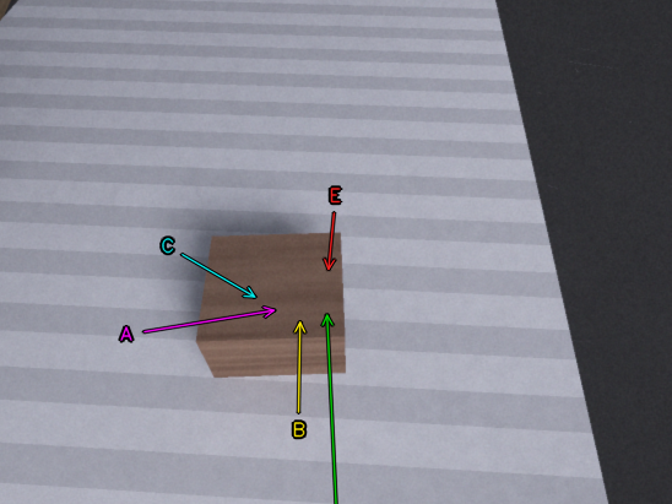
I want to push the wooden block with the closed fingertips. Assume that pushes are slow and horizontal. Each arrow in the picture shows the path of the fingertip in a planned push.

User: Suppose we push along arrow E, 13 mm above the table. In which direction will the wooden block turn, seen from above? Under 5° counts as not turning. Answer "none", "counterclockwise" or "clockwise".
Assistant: clockwise
